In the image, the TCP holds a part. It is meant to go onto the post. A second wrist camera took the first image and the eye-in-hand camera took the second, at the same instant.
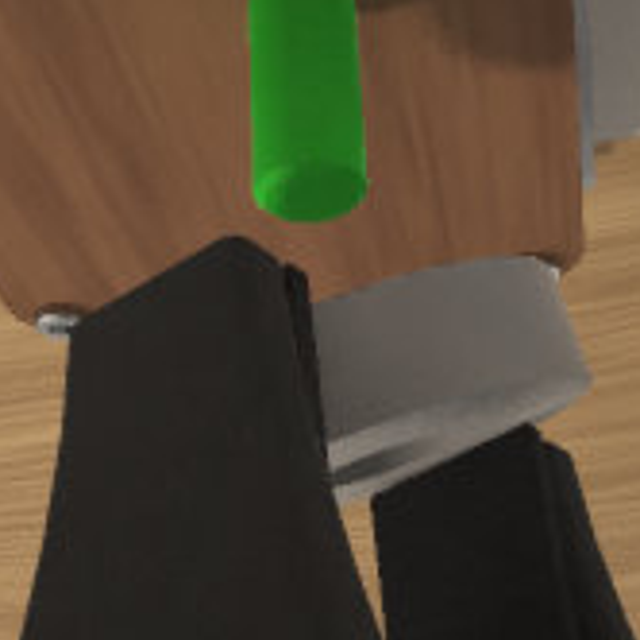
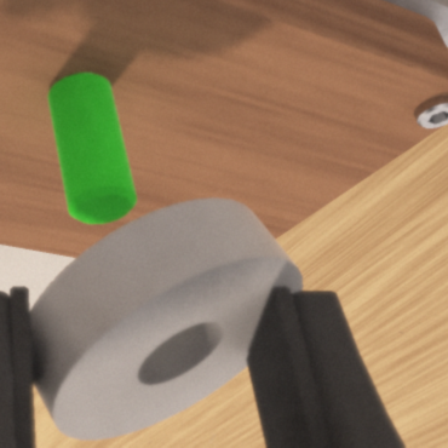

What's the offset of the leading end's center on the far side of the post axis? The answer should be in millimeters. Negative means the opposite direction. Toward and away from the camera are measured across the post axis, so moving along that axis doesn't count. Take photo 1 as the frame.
1.1
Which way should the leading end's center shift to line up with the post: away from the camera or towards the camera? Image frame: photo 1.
Towards
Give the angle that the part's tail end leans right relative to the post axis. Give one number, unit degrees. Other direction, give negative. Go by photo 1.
17
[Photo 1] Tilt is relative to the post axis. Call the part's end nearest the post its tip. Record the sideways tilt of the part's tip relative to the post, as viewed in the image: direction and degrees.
Left, 17°
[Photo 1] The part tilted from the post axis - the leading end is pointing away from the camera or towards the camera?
Towards
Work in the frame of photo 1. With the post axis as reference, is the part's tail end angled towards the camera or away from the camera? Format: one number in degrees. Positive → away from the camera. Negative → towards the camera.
11
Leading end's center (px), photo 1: [343, 349]
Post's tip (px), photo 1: [310, 200]
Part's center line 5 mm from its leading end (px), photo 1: [367, 418]
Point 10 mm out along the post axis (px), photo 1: [315, 330]
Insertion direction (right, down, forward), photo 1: [0.04, -0.81, 0.59]
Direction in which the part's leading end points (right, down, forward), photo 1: [-0.27, -0.85, 0.45]
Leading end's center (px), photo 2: [140, 292]
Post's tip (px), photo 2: [103, 209]
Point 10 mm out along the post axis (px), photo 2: [119, 288]
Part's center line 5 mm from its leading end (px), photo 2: [164, 329]
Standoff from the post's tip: 11.0 mm
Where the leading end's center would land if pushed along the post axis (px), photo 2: [121, 205]
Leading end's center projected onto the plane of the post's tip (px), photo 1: [336, 206]
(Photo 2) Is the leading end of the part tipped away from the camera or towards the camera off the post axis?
Away
